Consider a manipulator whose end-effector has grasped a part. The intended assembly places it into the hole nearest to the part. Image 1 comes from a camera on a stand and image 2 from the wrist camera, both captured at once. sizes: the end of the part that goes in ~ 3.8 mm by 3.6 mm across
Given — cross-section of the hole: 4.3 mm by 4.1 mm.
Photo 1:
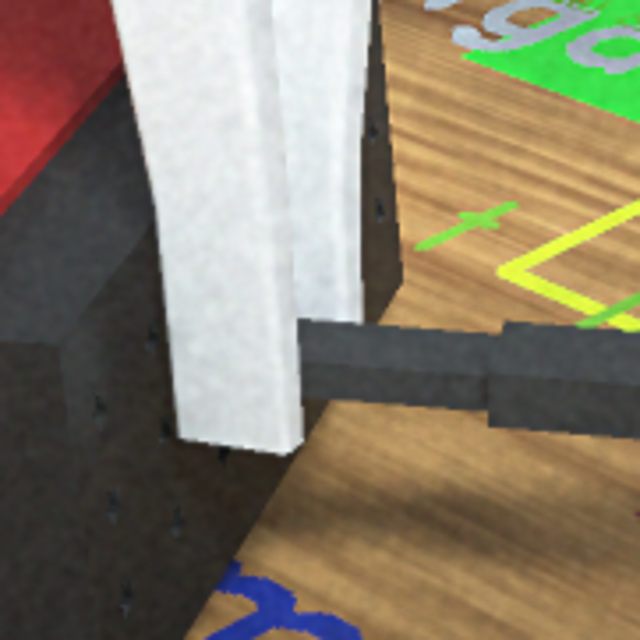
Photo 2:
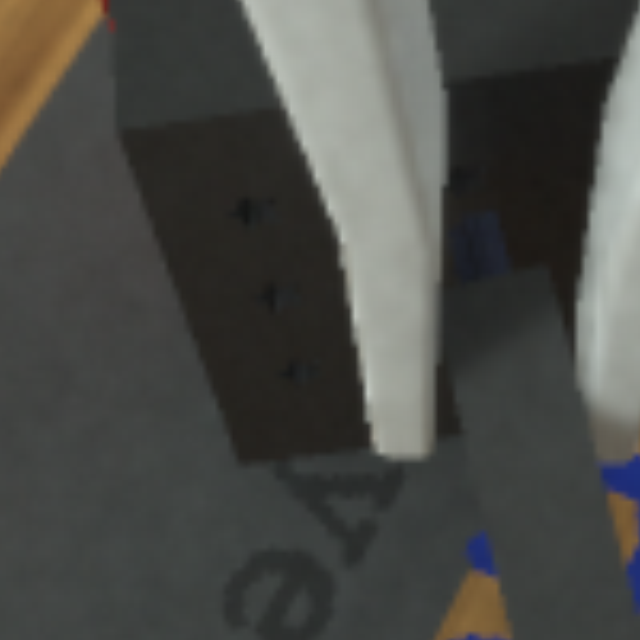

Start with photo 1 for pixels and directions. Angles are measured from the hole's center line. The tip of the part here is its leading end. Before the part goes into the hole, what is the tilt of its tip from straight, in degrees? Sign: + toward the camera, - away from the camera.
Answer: +6°
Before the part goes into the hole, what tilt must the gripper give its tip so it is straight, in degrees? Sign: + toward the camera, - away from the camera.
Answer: -6°
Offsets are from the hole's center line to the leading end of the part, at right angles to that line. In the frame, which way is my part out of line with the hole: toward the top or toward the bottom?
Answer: bottom
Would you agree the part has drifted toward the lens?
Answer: No
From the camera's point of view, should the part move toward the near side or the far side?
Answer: Toward the near side.
